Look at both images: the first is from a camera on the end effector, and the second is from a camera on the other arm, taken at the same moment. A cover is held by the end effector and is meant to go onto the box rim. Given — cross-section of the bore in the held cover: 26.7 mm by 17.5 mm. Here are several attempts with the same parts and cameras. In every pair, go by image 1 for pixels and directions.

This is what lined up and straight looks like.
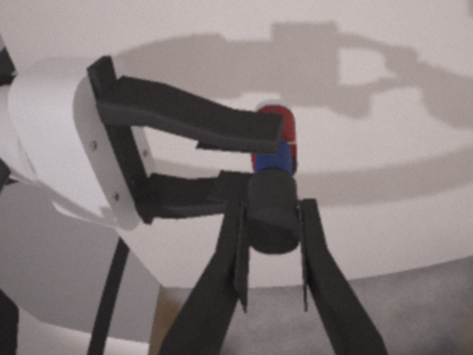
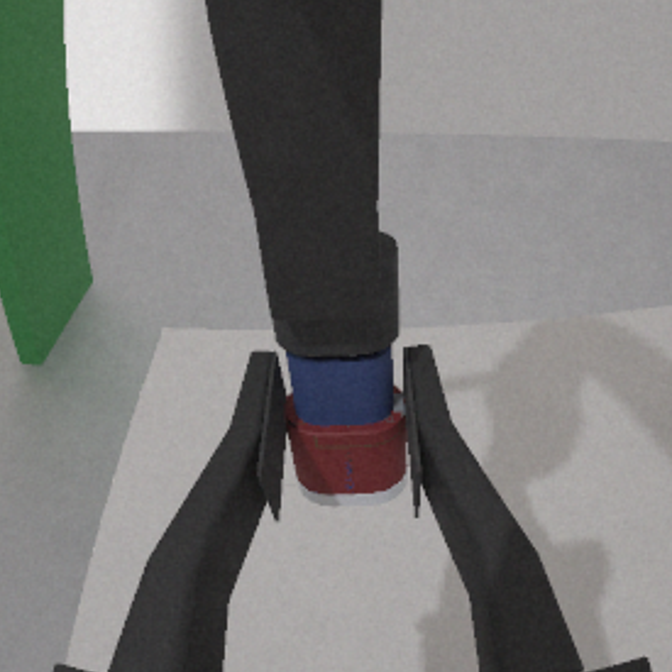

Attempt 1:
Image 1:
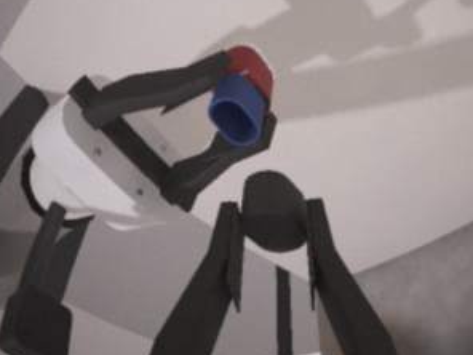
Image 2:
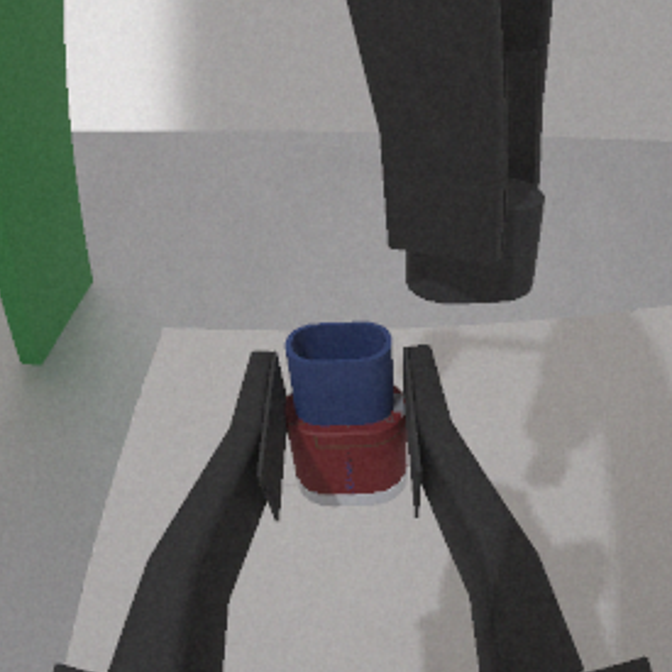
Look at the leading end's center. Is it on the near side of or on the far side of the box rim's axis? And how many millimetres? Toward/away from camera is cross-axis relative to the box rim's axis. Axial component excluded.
22.7 mm to the far side

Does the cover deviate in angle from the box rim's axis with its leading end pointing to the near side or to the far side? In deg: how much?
2.4° to the near side
